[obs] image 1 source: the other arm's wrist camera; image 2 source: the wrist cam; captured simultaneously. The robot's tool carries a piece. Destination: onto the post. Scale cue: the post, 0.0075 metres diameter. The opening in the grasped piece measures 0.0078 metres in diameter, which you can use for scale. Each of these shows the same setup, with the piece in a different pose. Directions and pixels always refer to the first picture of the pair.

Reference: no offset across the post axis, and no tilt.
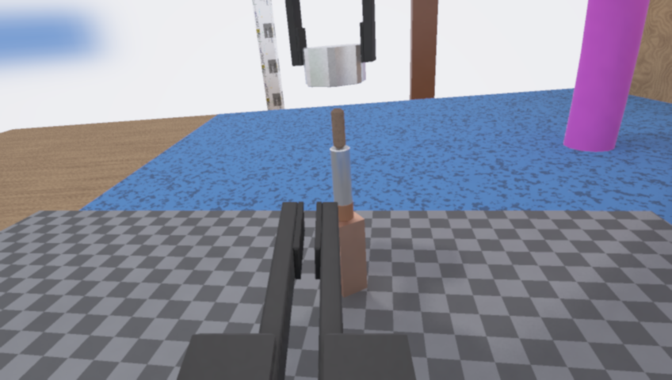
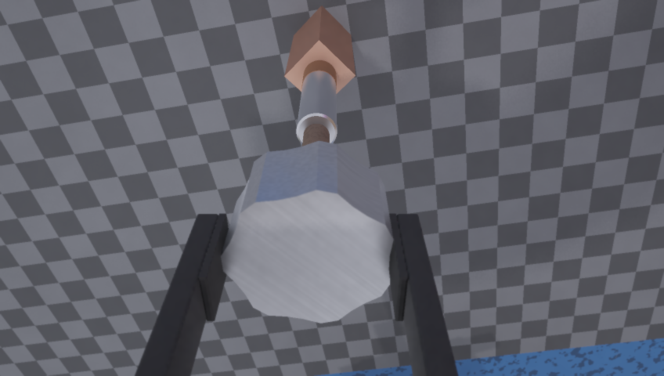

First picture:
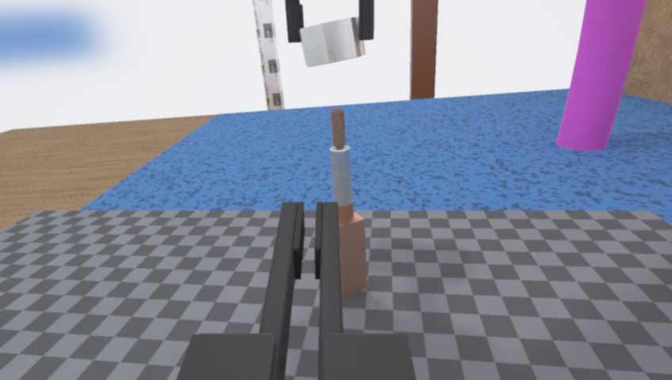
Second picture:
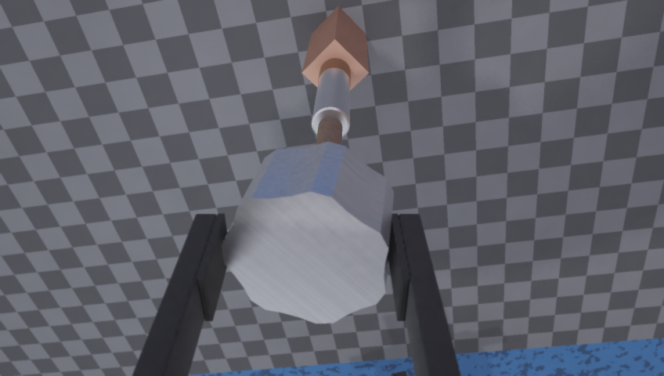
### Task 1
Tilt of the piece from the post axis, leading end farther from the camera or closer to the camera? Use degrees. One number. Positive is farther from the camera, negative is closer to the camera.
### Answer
-2

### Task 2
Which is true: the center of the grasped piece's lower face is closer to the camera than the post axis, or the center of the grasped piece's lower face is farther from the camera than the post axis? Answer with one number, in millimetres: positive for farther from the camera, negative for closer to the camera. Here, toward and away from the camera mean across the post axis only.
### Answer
+3.0

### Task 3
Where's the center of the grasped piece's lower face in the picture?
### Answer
(335, 60)

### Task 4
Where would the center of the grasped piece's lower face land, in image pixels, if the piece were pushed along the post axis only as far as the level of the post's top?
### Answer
(338, 107)

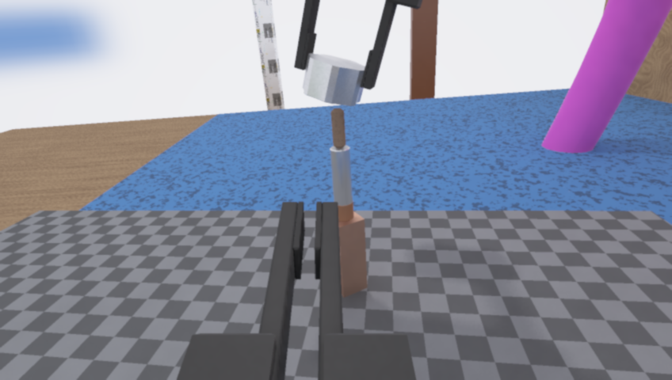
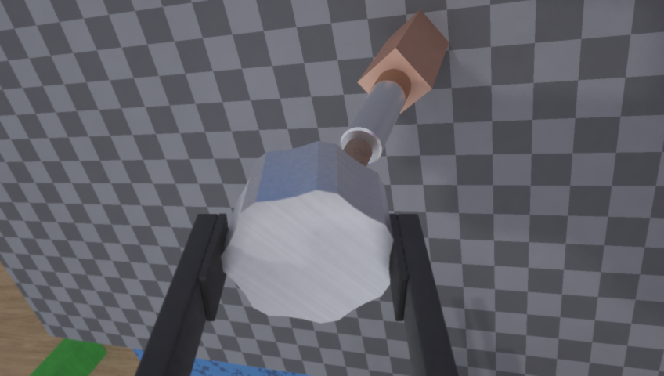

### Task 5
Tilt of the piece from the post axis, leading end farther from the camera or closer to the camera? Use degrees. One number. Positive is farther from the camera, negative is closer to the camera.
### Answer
+5

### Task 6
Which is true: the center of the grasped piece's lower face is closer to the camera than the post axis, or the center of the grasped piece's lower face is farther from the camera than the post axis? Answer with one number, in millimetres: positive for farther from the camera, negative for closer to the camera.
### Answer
+1.3

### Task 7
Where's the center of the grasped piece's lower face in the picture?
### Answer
(330, 95)

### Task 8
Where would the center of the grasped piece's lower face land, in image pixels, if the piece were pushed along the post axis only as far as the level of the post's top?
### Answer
(331, 108)
